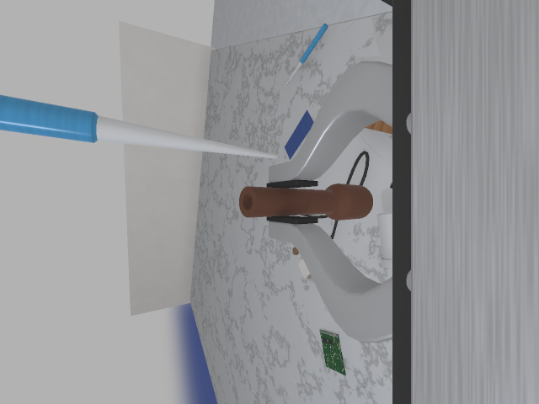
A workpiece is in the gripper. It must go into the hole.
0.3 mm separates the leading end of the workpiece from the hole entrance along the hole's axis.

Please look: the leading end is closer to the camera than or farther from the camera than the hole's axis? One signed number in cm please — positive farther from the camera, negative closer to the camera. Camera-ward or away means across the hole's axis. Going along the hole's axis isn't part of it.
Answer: -1.7
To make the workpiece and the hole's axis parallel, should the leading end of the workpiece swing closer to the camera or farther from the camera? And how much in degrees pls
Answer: Farther, 14°
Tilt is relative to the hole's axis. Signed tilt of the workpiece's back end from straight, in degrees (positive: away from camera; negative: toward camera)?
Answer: +14°
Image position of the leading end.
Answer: [276, 156]
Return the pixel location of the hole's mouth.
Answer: [247, 201]
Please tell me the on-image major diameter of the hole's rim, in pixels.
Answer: 16 px
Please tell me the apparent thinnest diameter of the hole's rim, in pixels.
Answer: 9 px
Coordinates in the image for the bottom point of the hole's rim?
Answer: [247, 210]
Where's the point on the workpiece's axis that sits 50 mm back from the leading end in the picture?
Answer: [115, 131]
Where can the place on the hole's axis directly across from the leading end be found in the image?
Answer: [247, 201]
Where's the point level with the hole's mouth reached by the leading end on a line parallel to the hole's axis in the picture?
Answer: [276, 156]
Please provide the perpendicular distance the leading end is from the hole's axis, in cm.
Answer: 2.5 cm
